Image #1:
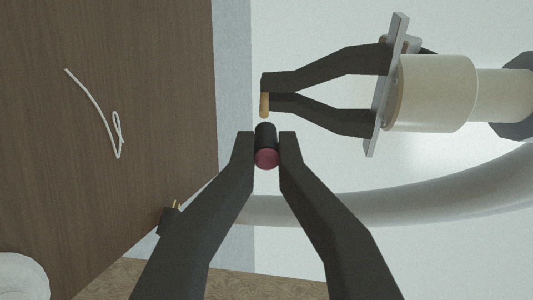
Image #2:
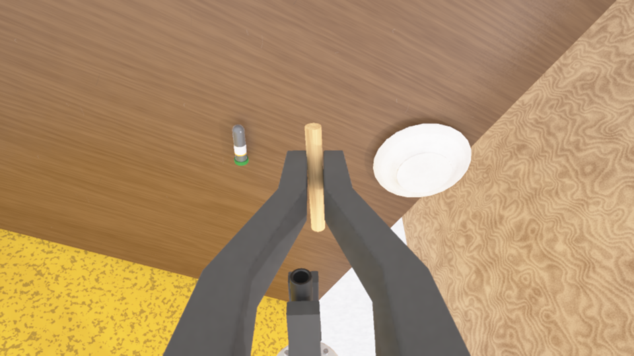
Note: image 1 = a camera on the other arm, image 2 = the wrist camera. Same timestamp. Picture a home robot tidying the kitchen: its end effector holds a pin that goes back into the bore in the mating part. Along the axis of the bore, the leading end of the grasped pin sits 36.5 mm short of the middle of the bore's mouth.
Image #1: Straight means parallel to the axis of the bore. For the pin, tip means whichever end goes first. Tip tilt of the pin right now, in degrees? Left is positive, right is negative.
+2°
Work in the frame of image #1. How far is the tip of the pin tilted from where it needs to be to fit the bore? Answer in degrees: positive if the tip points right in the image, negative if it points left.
-2°
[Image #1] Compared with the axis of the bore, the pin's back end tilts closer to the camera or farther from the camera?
Closer
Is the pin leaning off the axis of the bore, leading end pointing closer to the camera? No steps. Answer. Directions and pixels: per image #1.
No
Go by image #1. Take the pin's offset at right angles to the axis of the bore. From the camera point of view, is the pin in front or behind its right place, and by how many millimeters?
Behind, 10.2 mm
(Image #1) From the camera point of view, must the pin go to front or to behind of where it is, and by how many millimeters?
To front, 10.2 mm
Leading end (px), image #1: (263, 114)
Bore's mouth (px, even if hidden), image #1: (265, 130)
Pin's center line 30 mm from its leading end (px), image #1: (264, 94)
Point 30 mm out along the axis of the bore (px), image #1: (264, 106)
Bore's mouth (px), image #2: (300, 276)
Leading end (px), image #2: (318, 226)
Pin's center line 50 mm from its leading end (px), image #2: (313, 142)
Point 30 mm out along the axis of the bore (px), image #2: (299, 237)
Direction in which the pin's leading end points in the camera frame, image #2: [0.04, 0.84, 0.55]
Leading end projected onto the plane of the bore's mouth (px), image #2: (318, 275)
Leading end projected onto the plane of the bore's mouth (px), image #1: (265, 144)
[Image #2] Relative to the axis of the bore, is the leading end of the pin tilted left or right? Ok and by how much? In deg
Right, 2 degrees
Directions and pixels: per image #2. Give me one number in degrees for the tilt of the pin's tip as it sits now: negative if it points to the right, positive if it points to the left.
-2°
